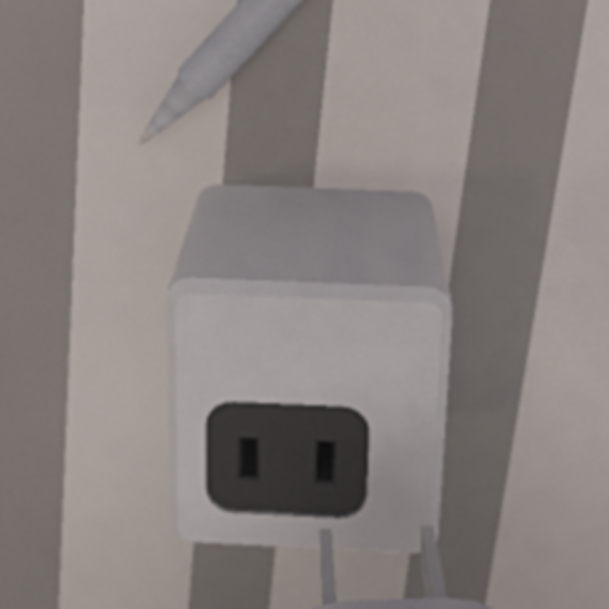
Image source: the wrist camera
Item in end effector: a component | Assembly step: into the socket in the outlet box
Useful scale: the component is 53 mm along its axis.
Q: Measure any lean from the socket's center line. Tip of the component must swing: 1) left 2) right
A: 2
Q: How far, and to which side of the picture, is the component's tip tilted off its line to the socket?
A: 3° to the left
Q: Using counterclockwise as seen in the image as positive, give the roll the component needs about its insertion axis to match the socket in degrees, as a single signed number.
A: -2
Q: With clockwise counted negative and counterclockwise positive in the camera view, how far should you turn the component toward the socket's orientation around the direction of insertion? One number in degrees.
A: -2°
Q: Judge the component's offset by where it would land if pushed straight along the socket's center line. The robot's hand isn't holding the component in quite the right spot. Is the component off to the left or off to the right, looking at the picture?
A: It's off to the right.
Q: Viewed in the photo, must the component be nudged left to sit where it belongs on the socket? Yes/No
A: Yes
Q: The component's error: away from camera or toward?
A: Toward the camera.
